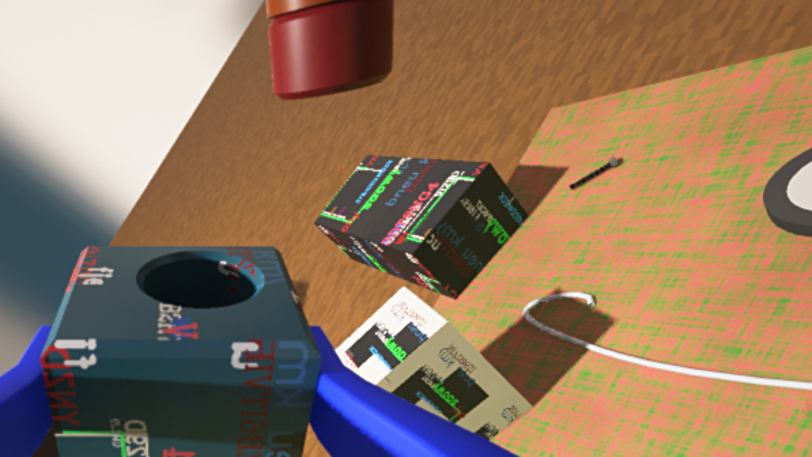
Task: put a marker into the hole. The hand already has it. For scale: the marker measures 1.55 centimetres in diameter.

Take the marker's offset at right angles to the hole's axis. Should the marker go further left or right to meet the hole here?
left

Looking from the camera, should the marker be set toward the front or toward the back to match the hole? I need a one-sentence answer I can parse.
It should be set toward the back.

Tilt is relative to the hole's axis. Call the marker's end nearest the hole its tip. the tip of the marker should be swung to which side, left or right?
left

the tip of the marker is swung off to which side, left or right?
right

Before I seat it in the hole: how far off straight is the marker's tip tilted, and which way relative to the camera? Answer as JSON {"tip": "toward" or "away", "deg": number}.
{"tip": "toward", "deg": 4}

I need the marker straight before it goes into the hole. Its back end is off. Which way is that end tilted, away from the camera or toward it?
Away from the camera.

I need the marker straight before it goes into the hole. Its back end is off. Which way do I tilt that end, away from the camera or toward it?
Toward the camera.
